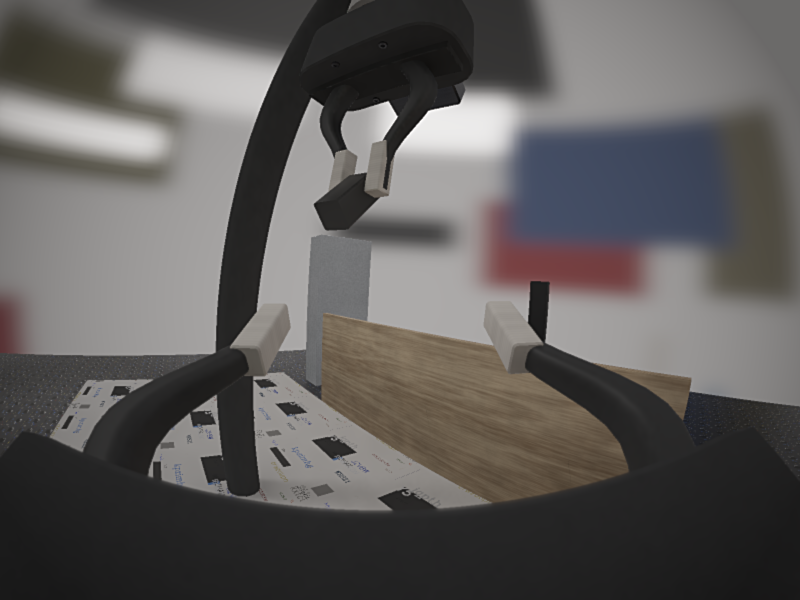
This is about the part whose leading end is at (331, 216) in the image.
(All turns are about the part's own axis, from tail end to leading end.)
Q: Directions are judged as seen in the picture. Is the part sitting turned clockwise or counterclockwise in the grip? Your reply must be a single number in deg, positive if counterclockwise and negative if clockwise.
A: -2
